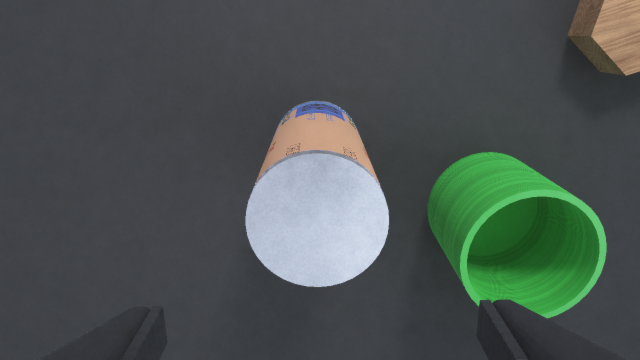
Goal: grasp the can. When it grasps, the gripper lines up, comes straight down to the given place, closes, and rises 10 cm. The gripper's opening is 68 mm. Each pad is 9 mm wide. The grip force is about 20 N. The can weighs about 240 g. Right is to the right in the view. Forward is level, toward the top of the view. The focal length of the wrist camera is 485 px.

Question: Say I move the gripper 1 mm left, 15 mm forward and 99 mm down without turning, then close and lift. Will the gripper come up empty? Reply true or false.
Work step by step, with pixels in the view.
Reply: Open fingertips: [233, 150] and [401, 147]
Their height above the table: 110 mm
Way in: clear.
The fingers overlap it by 24 mm from their tips.
They only catch its edge, so the first finger pushes it aside.
Answer: true

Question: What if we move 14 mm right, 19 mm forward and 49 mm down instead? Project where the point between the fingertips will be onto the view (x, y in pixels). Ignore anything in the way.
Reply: [366, 173]
